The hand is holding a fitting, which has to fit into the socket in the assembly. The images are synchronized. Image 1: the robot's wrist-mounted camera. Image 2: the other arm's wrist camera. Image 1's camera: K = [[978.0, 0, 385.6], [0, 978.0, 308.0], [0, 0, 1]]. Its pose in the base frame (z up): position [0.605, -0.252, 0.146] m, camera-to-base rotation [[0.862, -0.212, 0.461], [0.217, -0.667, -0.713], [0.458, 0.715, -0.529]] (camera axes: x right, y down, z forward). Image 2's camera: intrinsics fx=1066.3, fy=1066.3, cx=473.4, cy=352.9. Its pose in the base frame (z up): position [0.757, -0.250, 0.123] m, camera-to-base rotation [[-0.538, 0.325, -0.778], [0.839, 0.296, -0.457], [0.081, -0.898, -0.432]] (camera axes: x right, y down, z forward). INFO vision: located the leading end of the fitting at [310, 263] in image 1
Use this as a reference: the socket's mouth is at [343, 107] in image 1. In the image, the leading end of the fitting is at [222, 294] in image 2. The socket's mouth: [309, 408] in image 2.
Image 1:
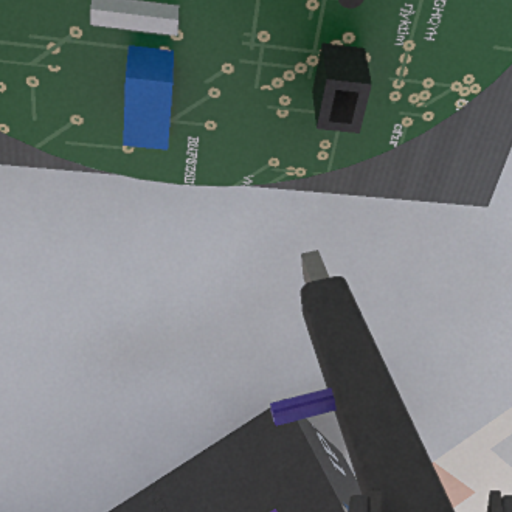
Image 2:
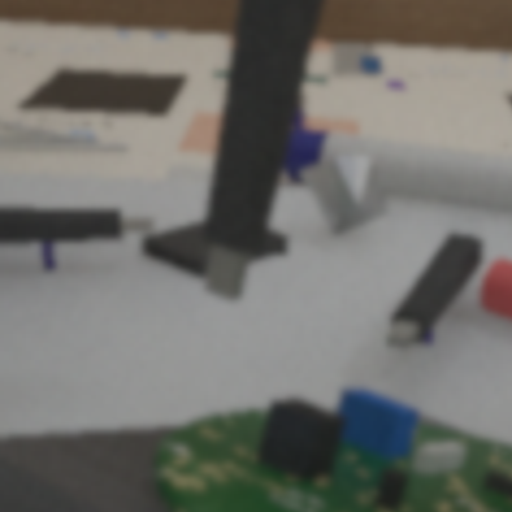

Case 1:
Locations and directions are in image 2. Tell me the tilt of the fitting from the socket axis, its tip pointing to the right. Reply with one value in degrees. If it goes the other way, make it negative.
2
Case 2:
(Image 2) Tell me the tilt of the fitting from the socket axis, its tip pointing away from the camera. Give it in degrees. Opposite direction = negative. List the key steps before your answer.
If it were straight, the fitting would be seen about 82° from end-on
It's seen about 71° from end-on
Its back end leans 82 - 71 = 11° nearer to the camera, so its tip points further from the camera
Answer: 11
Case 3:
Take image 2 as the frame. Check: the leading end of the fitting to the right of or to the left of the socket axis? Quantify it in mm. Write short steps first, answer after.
Tip at [222, 294], socket at [309, 408]
Gap along the axis ≈ 9.5 mm
Pushed straight in, it lands at [206, 361]
Its miss has a component of 111.5 px to the left
Scale that way ≈ 7.66 px/mm
Offset = 111.5 / 7.66 = 14.6 mm
Answer: Left, 14.6 mm
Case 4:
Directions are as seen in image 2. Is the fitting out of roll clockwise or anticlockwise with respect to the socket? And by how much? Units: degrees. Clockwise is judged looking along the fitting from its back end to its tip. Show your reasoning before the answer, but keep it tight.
Across its tip, its midline runs from [208, 289] to [237, 300]
Matched to the socket, that would run from [211, 288] to [234, 301]
So it's rolled about 13° anticlockwise
Answer: Anticlockwise, 13 degrees
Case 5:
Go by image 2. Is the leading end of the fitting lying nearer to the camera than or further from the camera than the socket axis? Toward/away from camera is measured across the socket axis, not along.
Further
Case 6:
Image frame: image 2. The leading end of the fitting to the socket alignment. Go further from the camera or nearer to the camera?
Nearer
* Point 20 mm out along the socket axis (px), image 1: [359, 209]
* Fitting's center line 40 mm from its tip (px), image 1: [400, 491]
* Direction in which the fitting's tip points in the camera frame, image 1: [-0.31, -0.67, 0.67]
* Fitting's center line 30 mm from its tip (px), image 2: [266, 76]
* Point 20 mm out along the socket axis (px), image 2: [349, 256]
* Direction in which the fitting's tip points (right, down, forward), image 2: [-0.26, 0.91, 0.32]
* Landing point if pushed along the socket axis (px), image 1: [305, 216]
